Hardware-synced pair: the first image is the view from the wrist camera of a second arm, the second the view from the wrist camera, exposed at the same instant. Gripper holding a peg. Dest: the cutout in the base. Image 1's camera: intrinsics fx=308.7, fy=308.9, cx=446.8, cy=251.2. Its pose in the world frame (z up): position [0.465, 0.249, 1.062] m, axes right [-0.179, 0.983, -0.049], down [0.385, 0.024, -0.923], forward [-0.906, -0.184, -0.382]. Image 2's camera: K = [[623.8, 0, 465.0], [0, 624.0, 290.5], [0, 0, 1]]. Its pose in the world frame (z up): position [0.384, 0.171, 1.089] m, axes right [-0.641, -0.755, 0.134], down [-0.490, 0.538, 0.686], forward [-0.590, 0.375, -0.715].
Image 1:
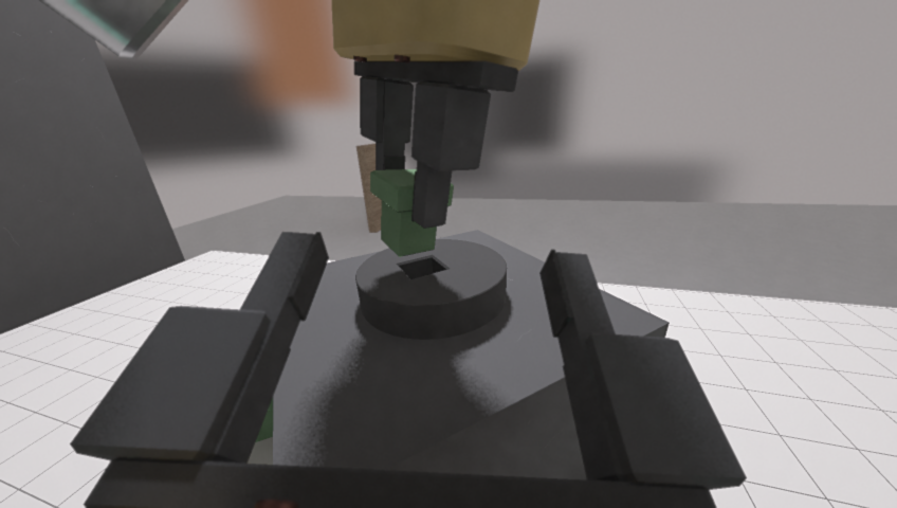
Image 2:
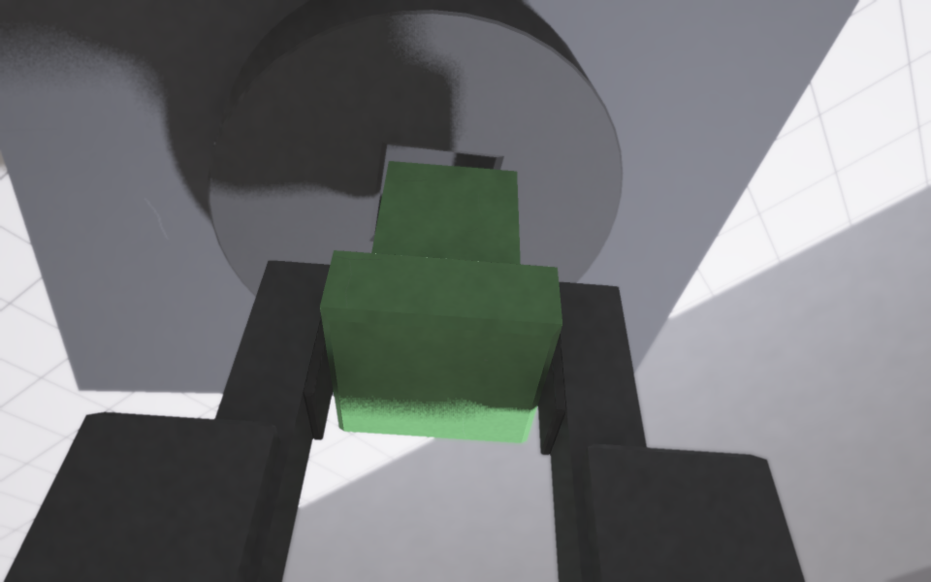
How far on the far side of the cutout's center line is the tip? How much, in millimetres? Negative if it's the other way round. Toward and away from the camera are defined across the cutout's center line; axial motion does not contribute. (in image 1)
-2
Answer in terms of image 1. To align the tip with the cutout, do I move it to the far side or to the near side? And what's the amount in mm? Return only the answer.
2 mm to the far side
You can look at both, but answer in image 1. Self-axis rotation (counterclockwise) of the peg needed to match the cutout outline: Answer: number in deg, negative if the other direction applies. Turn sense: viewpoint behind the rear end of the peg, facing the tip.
-8
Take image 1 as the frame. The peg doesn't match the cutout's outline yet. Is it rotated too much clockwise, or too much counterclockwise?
It's rotated too much counterclockwise.
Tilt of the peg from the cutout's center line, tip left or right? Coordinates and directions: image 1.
Left
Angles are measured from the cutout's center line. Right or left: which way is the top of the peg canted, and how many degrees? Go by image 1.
Right, 9 degrees
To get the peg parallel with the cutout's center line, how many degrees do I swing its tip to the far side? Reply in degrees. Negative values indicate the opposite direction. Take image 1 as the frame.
-6
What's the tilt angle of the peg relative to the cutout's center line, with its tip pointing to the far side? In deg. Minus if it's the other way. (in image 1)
6
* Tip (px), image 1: (407, 245)
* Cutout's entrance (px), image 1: (422, 266)
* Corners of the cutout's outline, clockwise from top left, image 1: (398, 263), (431, 255), (447, 268), (411, 278)
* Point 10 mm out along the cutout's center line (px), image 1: (420, 247)
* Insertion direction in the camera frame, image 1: [0.05, 0.92, 0.38]
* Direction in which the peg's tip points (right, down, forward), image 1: [-0.12, 0.88, 0.45]
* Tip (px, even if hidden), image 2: (449, 211)
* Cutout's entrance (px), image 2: (433, 200)
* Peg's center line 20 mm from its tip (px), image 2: (442, 307)
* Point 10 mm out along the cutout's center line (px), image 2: (439, 234)
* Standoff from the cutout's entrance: 13 mm
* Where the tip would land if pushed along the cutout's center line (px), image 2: (441, 168)
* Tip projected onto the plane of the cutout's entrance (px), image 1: (409, 269)
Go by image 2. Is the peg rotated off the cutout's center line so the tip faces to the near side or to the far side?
Near side
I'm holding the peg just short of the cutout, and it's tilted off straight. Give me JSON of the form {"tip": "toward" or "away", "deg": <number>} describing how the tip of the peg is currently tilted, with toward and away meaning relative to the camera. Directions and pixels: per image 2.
{"tip": "toward", "deg": 3}
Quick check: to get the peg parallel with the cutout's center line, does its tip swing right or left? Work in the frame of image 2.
Left
